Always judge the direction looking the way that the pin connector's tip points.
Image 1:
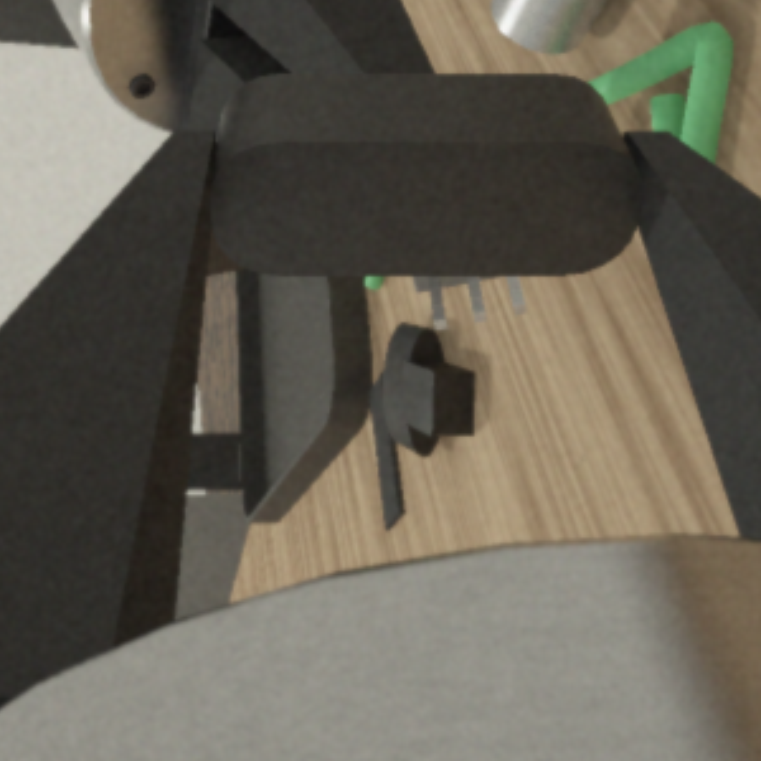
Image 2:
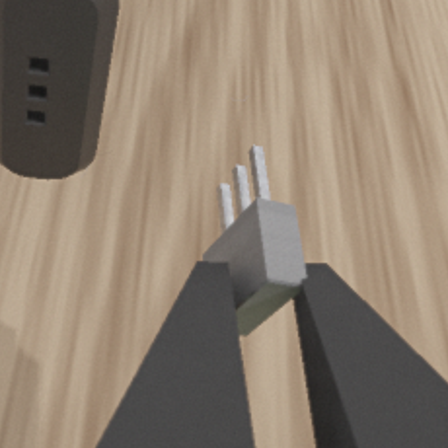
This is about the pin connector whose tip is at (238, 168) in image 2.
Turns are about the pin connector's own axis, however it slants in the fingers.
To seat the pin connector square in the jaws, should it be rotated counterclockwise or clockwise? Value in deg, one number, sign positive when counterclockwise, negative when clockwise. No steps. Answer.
24
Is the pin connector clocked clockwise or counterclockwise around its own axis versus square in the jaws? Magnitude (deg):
clockwise, 24°
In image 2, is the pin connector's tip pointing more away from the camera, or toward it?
away
